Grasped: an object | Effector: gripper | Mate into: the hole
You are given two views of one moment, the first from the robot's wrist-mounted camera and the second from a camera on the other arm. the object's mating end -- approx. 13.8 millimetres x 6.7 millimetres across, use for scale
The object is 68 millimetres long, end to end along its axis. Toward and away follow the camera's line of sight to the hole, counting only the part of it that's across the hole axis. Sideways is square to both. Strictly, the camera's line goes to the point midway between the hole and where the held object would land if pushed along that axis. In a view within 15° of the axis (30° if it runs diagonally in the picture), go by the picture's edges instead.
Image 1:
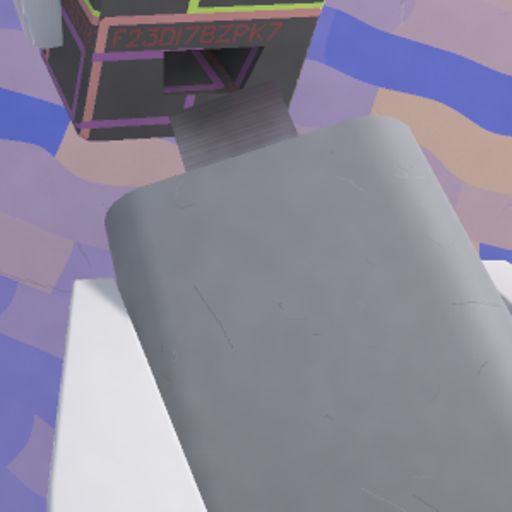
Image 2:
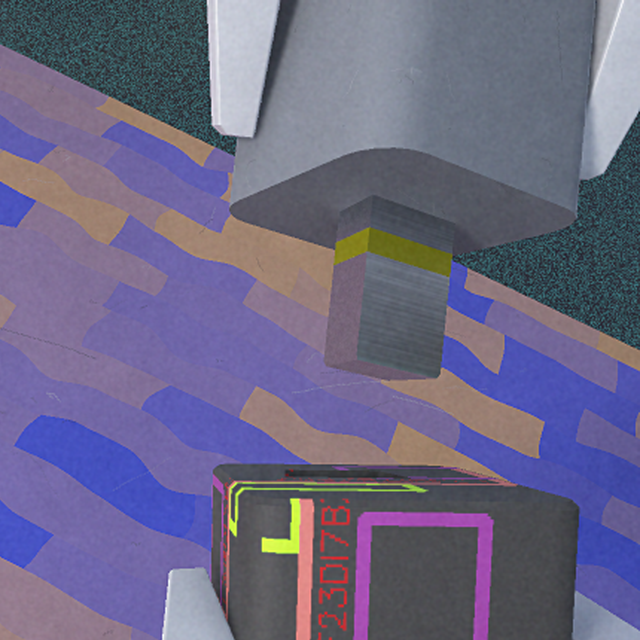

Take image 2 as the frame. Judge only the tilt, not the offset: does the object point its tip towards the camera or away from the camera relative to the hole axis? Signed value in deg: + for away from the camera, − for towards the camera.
-10
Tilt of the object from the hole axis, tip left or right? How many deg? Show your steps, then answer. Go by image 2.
Tip at (377, 371)
30 mm back along its center line: (401, 135)
If it were straight, that would be at (386, 120)
The difference has a component of 17.1 px right
At about 8.88 px/mm, that's 17.1 / 8.88 = 1.9 mm
Its back end leans asin(1.9 / 30) = 4° that way, so its tip points left
Final answer: 4° left
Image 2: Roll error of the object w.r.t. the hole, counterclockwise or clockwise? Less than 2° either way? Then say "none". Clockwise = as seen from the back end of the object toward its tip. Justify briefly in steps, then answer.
Across its tip, its midline runs from (357, 373) to (398, 369)
Matched to the hole, that would run from (369, 375) to (385, 367)
So it's rolled about 29° counterclockwise
Final answer: counterclockwise
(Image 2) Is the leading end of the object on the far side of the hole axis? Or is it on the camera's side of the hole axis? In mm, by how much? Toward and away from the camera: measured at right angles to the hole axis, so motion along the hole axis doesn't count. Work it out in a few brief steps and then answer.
Image 2: tip at (377, 371), hole at (339, 473)
Image 1: tip at (225, 112), hole at (208, 72)
Let g be the gap along the axis, d the offset away from image 2's camera, and s the offset to the right in image 2
s ≈ 4.0 mm
In image 2 it looks 12.7 mm out along the axis: 0.99 g + 0.11 d = 12.7
In image 1 it looks -1.1 mm across the axis (right is positive): -0.82 d - 0.57 s = -1.1
Solving: g = 13.0 mm, d = -1.4 mm
Final answer: 1.4 mm to the camera's side
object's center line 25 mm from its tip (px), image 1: (282, 267)
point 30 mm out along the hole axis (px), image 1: (306, 210)
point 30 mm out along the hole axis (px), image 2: (347, 234)
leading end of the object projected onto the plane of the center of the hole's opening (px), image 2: (373, 476)
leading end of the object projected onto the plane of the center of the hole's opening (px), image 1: (189, 58)
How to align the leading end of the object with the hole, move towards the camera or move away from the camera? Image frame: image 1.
away
